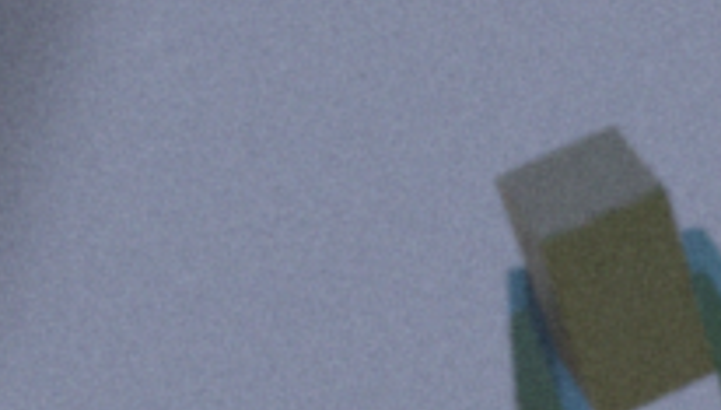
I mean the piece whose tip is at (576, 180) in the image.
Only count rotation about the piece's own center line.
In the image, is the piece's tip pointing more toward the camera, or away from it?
Toward
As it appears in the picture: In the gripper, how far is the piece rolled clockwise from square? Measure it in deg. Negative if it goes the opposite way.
-19
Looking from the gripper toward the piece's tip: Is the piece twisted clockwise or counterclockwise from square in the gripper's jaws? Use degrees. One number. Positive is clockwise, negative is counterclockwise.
19
